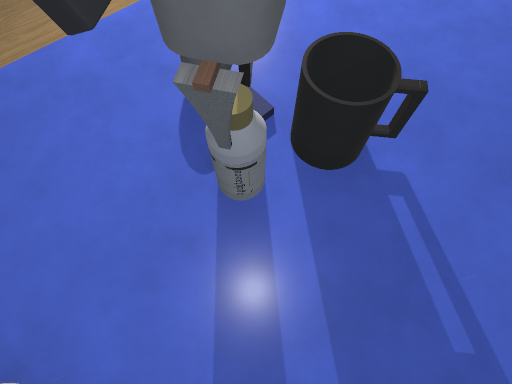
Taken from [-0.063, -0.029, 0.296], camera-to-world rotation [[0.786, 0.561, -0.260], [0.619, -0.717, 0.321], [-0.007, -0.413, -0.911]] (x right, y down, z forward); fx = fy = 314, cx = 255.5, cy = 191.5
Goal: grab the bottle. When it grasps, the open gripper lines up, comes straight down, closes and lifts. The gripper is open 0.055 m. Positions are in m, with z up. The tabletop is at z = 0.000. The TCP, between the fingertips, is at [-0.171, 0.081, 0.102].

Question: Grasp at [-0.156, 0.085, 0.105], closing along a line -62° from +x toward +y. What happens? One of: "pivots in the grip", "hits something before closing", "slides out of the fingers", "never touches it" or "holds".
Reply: slides out of the fingers
